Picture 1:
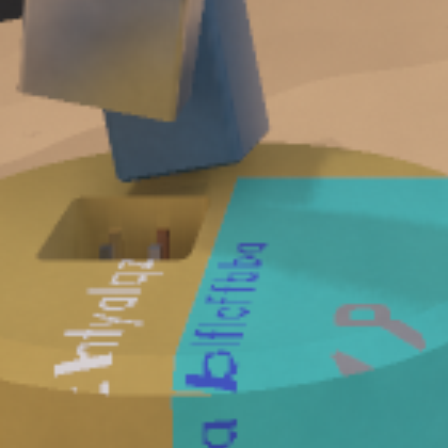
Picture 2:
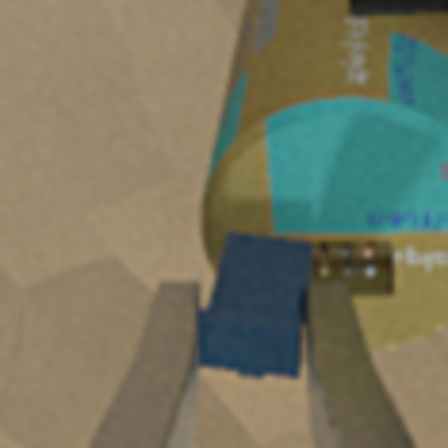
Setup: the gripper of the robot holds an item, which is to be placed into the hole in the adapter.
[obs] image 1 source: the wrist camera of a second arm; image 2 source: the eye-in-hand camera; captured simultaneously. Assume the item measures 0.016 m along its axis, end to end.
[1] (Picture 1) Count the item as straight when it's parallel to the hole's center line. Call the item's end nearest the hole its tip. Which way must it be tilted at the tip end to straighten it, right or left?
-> left
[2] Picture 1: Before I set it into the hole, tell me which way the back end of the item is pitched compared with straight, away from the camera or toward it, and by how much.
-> Away from the camera by 7.9°
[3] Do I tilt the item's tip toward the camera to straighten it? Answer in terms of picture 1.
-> No.
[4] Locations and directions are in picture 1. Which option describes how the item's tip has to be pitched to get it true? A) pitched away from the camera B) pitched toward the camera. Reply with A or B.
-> A
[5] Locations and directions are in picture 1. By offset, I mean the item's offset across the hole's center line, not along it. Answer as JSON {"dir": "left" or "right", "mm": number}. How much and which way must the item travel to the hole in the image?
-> {"dir": "left", "mm": 4.6}
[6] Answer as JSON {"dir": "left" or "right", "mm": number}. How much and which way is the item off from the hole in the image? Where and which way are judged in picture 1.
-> {"dir": "right", "mm": 4.6}
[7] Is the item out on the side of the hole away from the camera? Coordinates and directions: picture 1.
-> Yes
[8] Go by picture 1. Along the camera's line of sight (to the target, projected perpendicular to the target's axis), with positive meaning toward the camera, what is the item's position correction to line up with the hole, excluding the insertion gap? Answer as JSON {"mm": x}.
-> {"mm": 9.4}
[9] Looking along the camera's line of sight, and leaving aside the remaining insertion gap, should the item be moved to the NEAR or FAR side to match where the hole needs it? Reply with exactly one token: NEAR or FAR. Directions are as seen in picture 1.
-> NEAR
